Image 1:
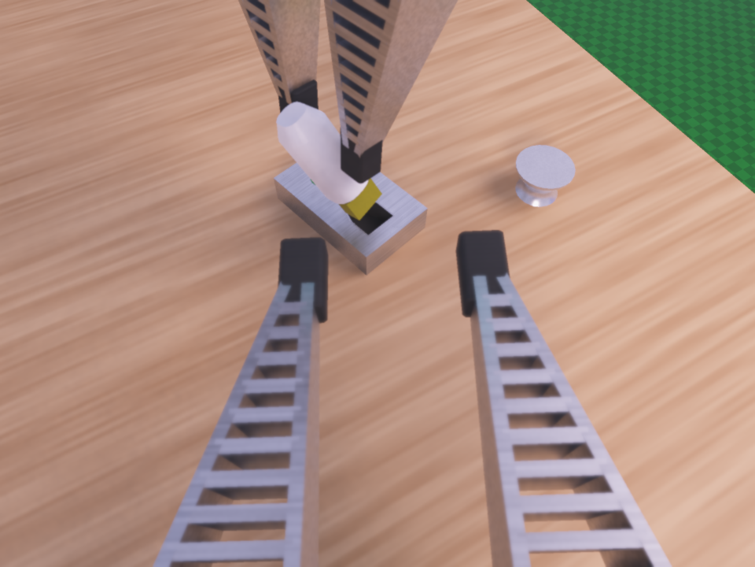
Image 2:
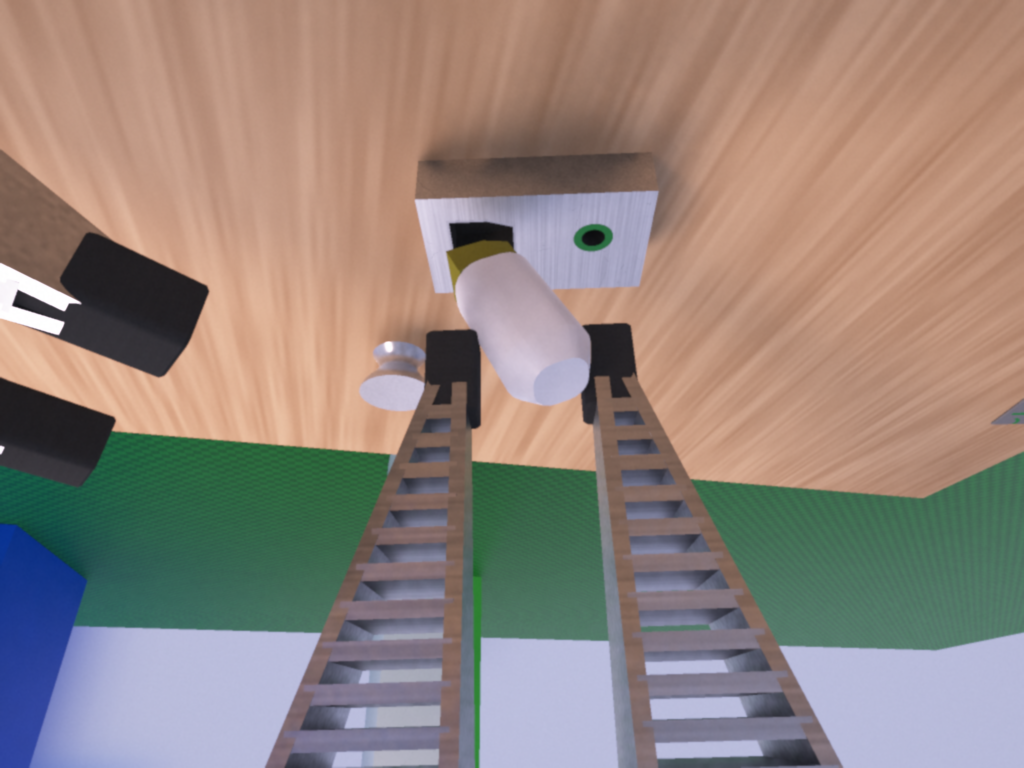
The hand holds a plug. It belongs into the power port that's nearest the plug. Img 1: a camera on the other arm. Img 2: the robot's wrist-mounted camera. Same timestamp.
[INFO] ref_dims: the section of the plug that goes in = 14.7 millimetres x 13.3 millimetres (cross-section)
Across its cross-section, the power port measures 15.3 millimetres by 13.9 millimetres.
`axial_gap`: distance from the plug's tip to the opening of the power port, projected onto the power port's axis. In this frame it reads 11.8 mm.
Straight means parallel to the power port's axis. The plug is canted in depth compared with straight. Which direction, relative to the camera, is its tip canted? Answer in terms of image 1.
Toward the camera
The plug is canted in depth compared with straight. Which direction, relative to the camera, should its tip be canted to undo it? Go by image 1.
Away from the camera
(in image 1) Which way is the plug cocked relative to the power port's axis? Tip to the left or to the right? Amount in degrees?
right, 28 deg
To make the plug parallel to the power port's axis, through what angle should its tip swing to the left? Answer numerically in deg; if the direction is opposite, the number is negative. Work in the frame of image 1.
+28
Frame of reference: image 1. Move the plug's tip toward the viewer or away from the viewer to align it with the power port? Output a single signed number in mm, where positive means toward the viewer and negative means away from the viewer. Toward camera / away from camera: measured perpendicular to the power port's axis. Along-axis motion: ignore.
-3
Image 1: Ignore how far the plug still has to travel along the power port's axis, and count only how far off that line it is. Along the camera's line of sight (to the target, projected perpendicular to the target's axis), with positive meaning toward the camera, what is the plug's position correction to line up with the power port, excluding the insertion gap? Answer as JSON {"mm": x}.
{"mm": -3}
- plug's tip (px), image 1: [359, 201]
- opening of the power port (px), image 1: [367, 214]
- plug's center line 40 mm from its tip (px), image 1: [300, 126]
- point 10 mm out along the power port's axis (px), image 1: [367, 198]
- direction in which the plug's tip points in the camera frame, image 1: [0.46, 0.51, 0.72]
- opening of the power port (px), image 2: [482, 241]
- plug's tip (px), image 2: [480, 266]
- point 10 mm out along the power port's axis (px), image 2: [482, 272]
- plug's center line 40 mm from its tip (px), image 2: [549, 365]
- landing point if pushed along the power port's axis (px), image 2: [480, 229]
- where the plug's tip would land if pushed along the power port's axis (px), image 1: [360, 220]
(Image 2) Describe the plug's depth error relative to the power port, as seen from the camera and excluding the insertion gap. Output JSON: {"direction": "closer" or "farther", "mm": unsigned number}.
{"direction": "closer", "mm": 4}
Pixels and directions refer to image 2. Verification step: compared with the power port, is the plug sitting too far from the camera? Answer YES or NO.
NO
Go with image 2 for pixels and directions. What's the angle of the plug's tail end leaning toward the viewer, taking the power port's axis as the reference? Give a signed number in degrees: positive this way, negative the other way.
+21
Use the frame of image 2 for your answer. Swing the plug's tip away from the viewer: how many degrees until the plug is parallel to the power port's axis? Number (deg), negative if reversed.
-21
